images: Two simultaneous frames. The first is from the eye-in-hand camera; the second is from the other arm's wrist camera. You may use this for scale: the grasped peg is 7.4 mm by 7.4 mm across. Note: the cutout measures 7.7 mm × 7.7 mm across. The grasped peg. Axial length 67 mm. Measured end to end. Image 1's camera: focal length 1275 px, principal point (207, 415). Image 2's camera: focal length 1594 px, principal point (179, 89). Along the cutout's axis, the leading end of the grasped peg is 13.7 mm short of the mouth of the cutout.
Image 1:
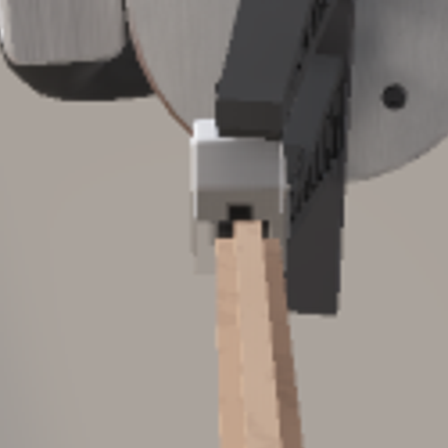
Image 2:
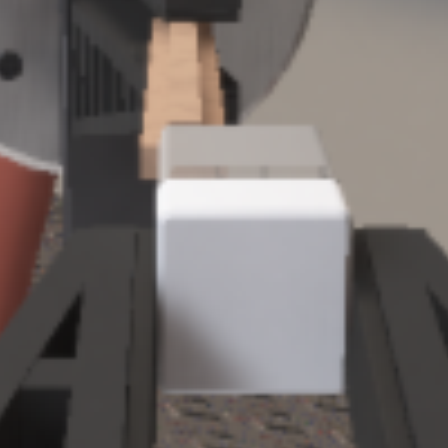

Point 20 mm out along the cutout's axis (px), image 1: (244, 308)
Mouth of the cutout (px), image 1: (240, 232)
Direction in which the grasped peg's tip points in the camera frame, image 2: [0.00, 0.20, -0.98]
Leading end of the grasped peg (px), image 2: (184, 162)

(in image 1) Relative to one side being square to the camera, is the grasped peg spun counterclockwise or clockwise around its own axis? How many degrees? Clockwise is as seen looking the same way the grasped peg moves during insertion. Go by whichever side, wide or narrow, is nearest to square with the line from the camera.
Clockwise, 4.0°
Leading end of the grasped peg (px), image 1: (247, 250)
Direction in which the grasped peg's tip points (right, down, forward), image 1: [0.00, -0.55, 0.83]
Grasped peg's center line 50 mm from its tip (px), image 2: (183, 55)

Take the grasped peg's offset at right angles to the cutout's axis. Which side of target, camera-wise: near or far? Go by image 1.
Near.

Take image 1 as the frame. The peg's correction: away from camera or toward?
Away from the camera.
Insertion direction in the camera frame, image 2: [0.00, 0.20, -0.98]
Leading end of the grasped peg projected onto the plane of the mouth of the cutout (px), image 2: (184, 206)
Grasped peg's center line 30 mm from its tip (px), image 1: (256, 388)

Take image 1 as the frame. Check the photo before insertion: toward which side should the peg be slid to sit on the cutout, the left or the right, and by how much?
The left, 0.8 mm

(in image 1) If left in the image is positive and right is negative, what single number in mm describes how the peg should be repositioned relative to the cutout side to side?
+0.8 mm
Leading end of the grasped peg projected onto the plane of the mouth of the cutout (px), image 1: (244, 201)
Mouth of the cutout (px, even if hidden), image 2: (239, 200)
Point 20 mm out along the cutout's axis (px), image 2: (231, 139)

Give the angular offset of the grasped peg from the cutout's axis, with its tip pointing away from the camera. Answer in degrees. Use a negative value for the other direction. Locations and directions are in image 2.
0.0
